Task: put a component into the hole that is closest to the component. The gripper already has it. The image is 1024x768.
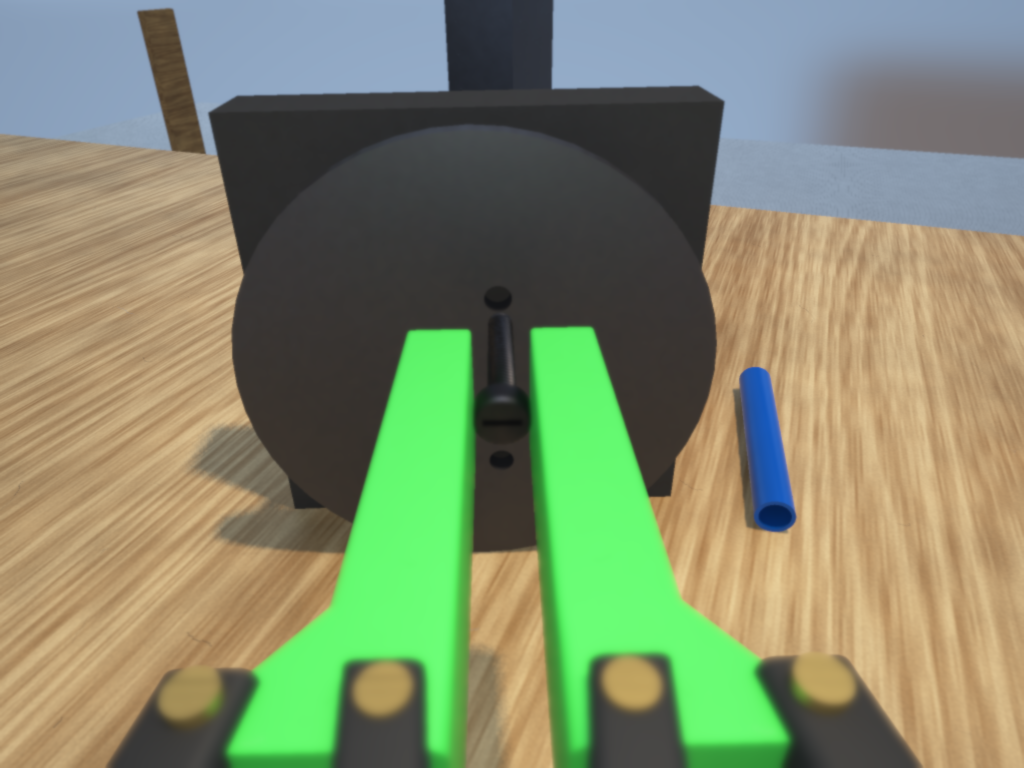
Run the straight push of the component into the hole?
Yes. It's lined up and straight, so guide it straight in.
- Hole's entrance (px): (498, 298)
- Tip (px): (500, 323)
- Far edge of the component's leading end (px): (500, 333)
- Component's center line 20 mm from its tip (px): (501, 377)
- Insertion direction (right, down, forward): [-0.03, -0.51, 0.86]
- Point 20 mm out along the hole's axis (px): (500, 343)
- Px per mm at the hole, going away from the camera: 4.3
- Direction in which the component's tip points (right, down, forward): [-0.01, -0.54, 0.84]
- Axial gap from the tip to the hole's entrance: 11.3 mm
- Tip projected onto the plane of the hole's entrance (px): (498, 299)
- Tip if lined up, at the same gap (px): (499, 322)
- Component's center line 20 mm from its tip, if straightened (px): (503, 374)
